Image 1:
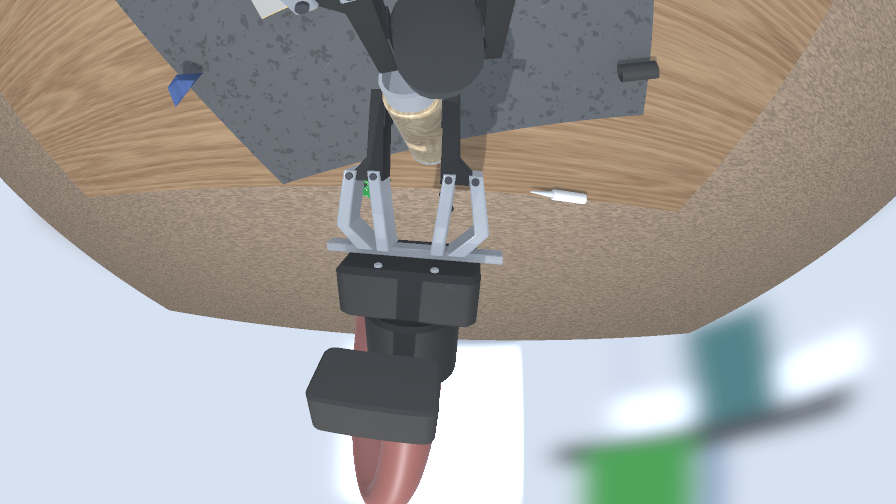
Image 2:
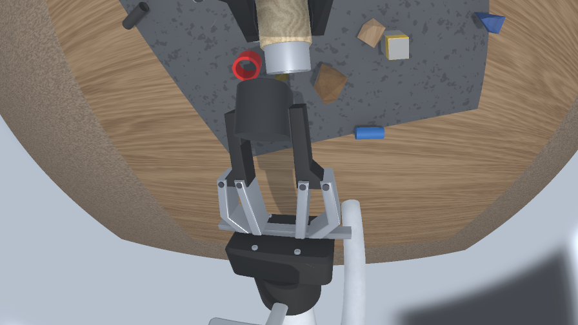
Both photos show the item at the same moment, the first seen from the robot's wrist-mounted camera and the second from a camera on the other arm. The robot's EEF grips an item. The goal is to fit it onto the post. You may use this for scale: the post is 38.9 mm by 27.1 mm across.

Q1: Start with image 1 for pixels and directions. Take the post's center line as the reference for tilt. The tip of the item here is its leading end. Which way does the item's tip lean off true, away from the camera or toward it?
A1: Away
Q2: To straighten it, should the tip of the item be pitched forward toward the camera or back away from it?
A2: The tip should be pitched forward toward the camera.
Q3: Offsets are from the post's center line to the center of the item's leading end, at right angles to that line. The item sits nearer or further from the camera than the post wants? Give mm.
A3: Nearer, 4.6 mm.
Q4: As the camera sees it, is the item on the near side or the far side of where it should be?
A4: the near side
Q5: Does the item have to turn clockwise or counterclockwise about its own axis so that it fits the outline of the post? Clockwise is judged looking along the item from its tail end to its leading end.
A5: clockwise
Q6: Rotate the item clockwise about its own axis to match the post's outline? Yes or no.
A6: yes
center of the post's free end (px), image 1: (407,64)
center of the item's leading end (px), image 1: (437,52)
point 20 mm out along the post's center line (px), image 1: (399,41)
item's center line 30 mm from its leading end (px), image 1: (437,37)
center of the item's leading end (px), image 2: (266,91)
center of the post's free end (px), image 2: (288,72)
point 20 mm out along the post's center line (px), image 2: (291,102)
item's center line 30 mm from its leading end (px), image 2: (264,136)
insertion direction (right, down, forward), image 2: [-0.09, -0.92, -0.37]
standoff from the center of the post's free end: 11.0 mm
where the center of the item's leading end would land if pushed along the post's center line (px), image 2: (264,74)
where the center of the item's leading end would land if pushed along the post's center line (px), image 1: (439,64)
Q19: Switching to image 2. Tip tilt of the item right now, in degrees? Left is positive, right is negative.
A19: -7°
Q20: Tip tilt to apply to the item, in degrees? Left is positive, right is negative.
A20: +7°
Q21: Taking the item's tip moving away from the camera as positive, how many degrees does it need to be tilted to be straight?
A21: -22°
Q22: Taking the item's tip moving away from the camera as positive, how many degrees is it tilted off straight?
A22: 22°
